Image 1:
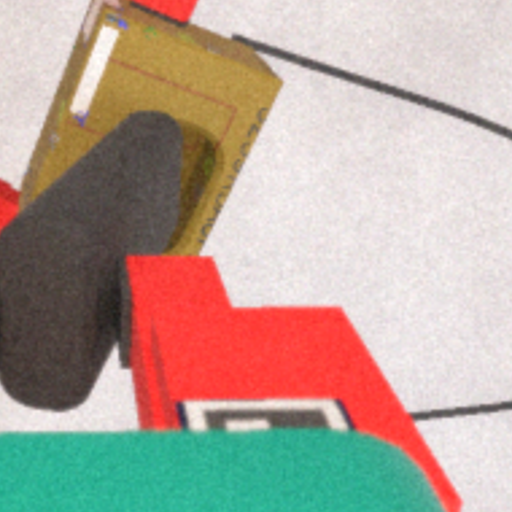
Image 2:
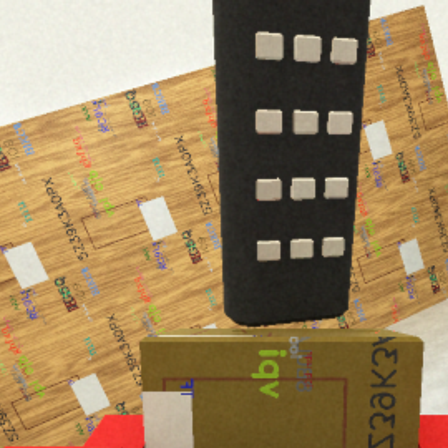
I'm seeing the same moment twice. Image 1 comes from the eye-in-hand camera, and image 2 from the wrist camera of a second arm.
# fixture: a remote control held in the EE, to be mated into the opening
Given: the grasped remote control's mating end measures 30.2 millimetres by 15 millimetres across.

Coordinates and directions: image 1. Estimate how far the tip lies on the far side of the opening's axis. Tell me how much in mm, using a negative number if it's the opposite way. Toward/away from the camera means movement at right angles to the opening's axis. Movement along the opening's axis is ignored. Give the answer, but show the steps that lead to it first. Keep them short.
Image 1: tip at (149, 174), opening at (163, 195)
Image 2: tip at (286, 315), opening at (305, 330)
Let g be the gap along the axis, d the offset away from image 1's camera, and s the offset to the right in image 1
s ≈ -1.7 mm
In image 1 it looks -5.5 mm out along the axis: 0.36 g + 0.93 d + 0.01 s = -5.5
In image 2 it looks 3.7 mm out along the axis: 1.0 g + 0.03 d + 0.03 s = 3.7
Solving: g = 4.0 mm, d = -7.4 mm
So: -7.4

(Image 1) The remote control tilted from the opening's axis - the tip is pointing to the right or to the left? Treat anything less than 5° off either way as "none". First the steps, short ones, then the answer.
Tip at (149, 174)
50 mm back along its center line: (102, 238)
If it were straight, that would be at (175, 264)
The difference has a component of 61.6 px to the left
At about 5.48 px/mm, that's 61.6 / 5.48 = 11.2 mm
Its back end leans asin(11.2 / 50) = 13° that way, so its tip points to the right
So: right

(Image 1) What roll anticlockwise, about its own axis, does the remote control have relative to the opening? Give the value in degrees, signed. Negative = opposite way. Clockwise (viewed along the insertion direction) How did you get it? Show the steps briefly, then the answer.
Across its tip, its midline runs from (123, 172) to (175, 176)
Matched to the opening, that would run from (125, 163) to (173, 185)
So it's rolled about 21° anticlockwise
So: 21

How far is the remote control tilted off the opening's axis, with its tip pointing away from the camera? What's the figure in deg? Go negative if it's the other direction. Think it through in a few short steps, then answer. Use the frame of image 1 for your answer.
Tip at (149, 174)
50 mm back along its center line: (102, 238)
If it were straight, that would be at (175, 264)
The difference has a component of 41.5 px nearer to the camera
At about 4.99 px/mm, that's 41.5 / 4.99 = 8.3 mm
Its back end leans asin(8.3 / 50) = 10° that way, so its tip points further from the camera
So: 10

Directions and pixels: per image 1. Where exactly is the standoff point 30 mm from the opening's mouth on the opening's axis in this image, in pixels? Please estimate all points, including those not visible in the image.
(178, 244)

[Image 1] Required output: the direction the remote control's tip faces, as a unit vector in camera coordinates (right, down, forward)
[0.24, -0.35, 0.91]

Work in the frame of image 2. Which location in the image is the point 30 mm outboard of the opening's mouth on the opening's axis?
(306, 205)

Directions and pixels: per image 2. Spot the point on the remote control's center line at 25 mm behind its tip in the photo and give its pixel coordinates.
(288, 205)

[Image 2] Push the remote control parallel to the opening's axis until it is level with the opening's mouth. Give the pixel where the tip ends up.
(286, 331)

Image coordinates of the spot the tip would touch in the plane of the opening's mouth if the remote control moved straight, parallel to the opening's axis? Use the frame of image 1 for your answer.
(147, 169)
